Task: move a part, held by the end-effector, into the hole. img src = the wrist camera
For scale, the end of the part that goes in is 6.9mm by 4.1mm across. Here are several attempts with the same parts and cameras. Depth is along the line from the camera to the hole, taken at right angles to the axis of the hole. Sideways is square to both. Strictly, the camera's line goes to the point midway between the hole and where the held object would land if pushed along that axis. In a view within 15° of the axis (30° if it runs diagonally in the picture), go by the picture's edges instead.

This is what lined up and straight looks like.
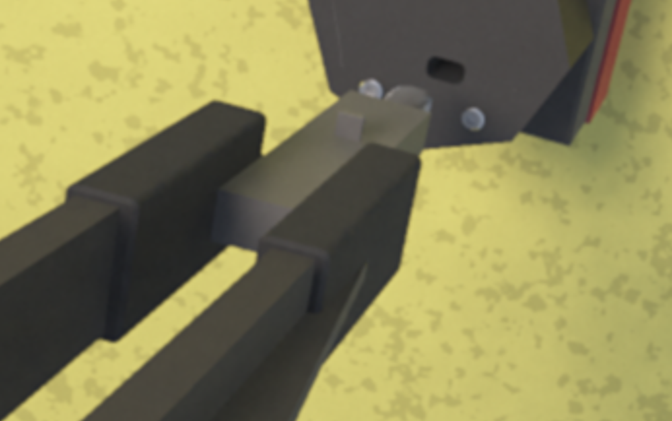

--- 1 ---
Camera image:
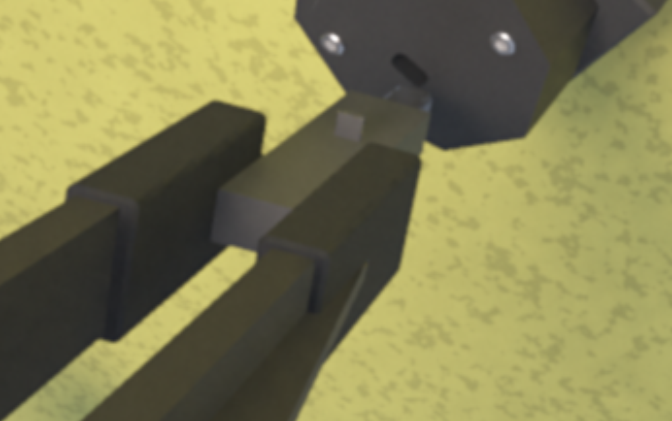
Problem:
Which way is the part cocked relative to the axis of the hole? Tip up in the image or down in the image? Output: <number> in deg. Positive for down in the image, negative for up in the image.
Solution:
2
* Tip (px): (417, 95)

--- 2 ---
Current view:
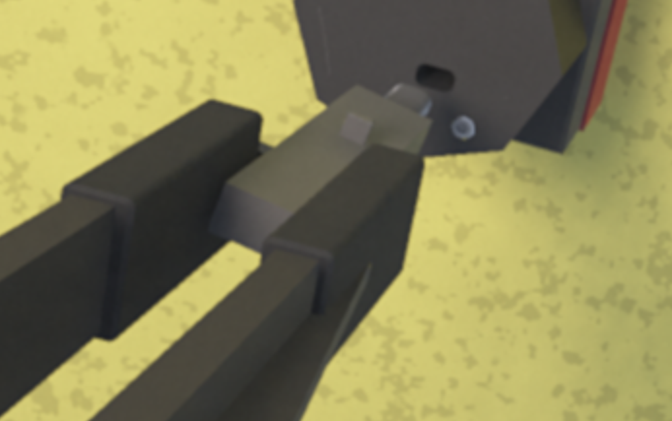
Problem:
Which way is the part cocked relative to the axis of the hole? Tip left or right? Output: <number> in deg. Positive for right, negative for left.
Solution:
0
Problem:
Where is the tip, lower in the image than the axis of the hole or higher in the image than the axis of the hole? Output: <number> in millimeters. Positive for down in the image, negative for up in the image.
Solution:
0
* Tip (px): (417, 95)

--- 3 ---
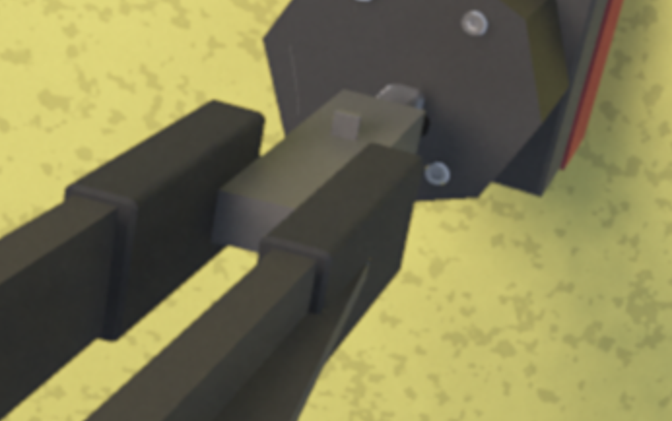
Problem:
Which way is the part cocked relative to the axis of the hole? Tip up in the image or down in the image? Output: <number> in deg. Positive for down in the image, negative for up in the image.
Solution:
-2
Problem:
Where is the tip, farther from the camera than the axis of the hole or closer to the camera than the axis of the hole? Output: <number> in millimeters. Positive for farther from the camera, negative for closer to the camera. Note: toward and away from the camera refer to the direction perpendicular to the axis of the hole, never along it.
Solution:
-4
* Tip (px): (409, 93)

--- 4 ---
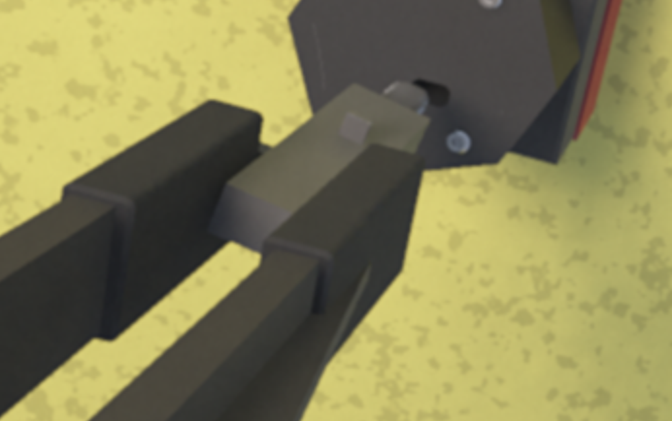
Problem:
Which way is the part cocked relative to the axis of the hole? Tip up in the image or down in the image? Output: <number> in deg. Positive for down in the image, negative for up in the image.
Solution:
0
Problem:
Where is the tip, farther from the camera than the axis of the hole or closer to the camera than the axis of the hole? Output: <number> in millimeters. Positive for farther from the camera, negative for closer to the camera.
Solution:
-3
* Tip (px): (413, 92)

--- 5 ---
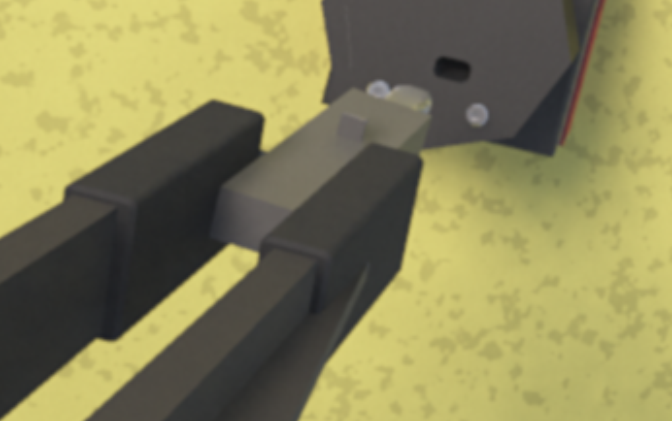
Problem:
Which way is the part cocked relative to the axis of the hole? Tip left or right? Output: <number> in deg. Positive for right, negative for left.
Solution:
9
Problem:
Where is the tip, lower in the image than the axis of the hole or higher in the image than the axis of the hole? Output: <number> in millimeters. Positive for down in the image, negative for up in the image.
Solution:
0
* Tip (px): (417, 95)

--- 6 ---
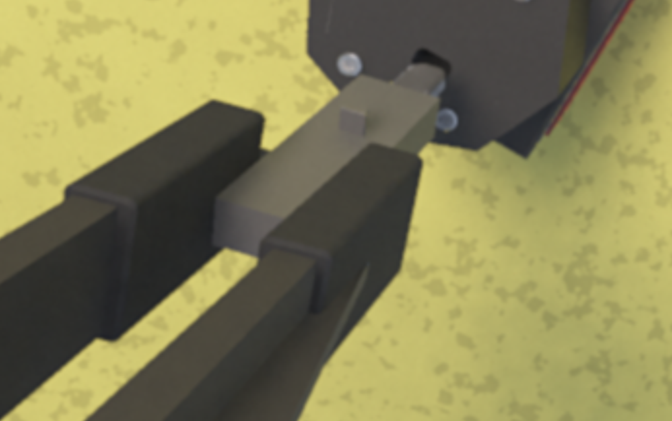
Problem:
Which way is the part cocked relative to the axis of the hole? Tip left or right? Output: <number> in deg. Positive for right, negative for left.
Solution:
4
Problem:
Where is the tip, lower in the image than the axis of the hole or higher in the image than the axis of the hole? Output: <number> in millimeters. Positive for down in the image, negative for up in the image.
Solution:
-1
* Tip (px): (432, 72)

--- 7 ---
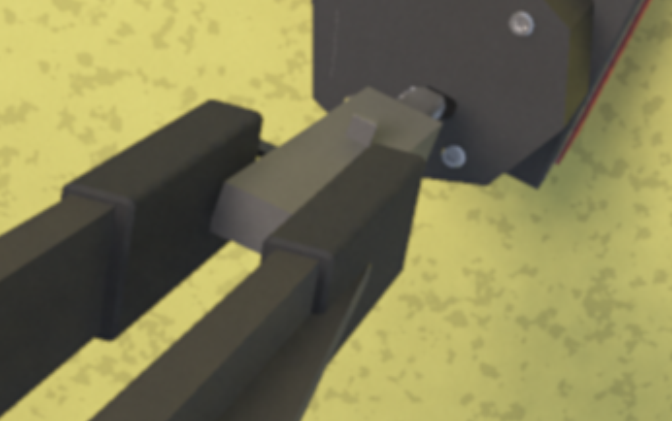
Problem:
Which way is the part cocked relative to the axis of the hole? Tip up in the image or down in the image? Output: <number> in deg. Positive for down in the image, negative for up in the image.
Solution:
3
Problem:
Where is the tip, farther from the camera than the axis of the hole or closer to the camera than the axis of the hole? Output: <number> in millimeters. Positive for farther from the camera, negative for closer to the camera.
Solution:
-4
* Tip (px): (431, 97)
